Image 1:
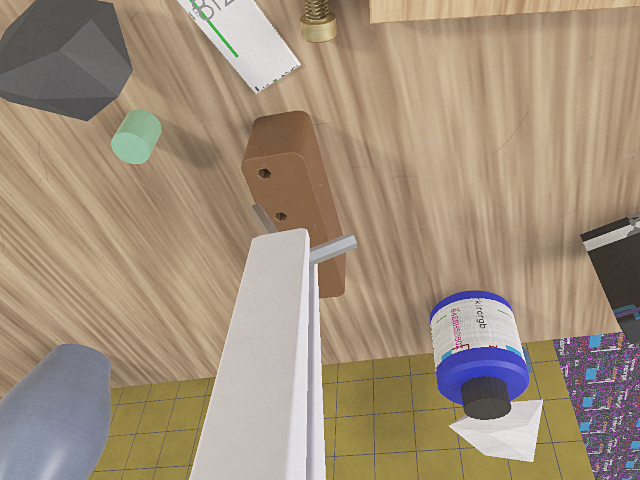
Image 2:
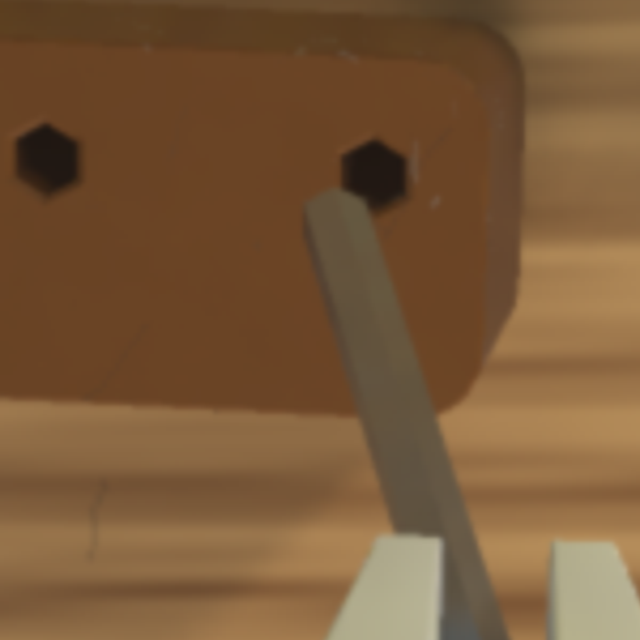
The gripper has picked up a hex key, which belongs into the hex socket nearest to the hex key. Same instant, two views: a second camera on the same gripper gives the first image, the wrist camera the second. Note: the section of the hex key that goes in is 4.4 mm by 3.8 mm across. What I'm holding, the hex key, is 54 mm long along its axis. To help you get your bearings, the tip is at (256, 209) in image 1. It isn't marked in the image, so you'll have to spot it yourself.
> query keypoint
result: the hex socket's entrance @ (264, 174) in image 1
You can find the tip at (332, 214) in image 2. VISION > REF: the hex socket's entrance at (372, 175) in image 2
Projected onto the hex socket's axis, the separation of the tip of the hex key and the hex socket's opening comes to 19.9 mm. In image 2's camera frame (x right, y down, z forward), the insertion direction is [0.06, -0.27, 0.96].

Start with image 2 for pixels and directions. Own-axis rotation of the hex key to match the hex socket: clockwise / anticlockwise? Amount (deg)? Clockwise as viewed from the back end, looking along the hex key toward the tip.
0 degrees
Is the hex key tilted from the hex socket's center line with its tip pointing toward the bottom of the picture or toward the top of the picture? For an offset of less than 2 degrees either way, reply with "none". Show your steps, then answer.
Tip at (332, 214)
30 mm back along its center line: (427, 511)
If it were straight, that would be at (257, 290)
The difference has a component of 234.6 px toward the bottom of the picture
At about 17.78 px/mm, that's 234.6 / 17.78 = 13.2 mm
Its back end leans asin(13.2 / 30) = 26° that way, so its tip points toward the top of the picture
Final answer: up
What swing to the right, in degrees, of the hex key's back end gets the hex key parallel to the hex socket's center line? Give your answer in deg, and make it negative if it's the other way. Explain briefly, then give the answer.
Tip at (332, 214)
30 mm back along its center line: (427, 511)
If it were straight, that would be at (257, 290)
The difference has a component of 154.7 px to the right
At about 17.93 px/mm, that's 154.7 / 17.93 = 8.6 mm
Its back end leans asin(8.6 / 30) = 17° that way, so its tip points to the left
Final answer: -17
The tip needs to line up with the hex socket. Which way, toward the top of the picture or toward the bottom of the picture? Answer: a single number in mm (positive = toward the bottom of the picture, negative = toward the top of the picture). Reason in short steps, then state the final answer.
Tip at (332, 214), hex socket at (372, 175)
Gap along the axis ≈ 19.9 mm
Pushed straight in, it lands at (372, 173)
Its miss has a component of 2.5 px toward the top of the picture
Scale that way ≈ 14.75 px/mm
Offset = 2.5 / 14.75 = 0.2 mm
Final answer: 0.2
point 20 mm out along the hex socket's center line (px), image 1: (256, 209)
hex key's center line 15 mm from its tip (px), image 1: (264, 222)
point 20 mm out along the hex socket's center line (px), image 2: (332, 216)
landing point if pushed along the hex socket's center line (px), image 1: (263, 174)
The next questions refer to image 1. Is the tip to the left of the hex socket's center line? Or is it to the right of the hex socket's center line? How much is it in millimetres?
0.1 mm left
